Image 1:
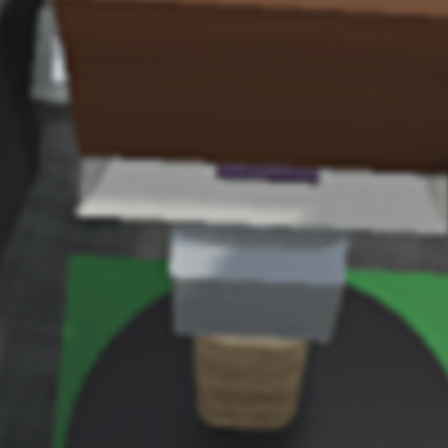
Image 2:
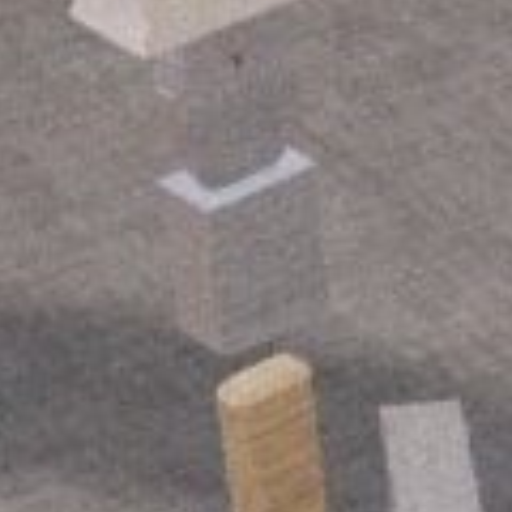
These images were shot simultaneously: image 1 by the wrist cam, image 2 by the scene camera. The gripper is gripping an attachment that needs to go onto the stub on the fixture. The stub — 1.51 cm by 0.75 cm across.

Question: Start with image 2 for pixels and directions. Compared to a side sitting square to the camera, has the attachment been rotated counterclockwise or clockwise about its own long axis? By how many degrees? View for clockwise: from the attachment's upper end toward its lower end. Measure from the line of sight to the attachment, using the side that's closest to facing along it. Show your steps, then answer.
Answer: Across its lower end, its midline runs from [202, 343] to [308, 294]
Square to the camera, that would run from [189, 325] to [321, 312]
So it's rolled about 33° counterclockwise
So: Counterclockwise, 33°
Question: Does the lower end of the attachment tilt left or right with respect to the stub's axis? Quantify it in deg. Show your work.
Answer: Lower end at [255, 318]
30 mm back along its center line: [233, 140]
If it were straight, that would be at [233, 140]
The difference has a component of 0.0 px left
At about 7.17 px/mm, that's 0.0 / 7.17 = 0.0 mm
Its upper end leans asin(0.0 / 30) = 0° that way
So: 0°
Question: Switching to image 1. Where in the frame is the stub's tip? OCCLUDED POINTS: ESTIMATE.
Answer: [253, 312]
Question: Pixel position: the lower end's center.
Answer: [255, 292]
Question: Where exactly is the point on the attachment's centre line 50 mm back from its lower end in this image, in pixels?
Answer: [266, 151]
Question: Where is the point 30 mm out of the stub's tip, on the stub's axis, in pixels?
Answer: [259, 241]
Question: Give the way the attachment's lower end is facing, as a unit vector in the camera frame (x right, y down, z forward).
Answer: [-0.03, 0.40, 0.92]
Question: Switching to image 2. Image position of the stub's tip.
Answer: [262, 371]
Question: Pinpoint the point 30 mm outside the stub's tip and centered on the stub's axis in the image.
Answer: [240, 197]
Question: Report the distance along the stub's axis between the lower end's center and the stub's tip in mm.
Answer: 9.3 mm
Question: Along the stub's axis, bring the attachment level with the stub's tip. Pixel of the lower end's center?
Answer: [262, 371]
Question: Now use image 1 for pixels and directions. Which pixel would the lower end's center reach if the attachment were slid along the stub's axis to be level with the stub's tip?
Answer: [253, 312]
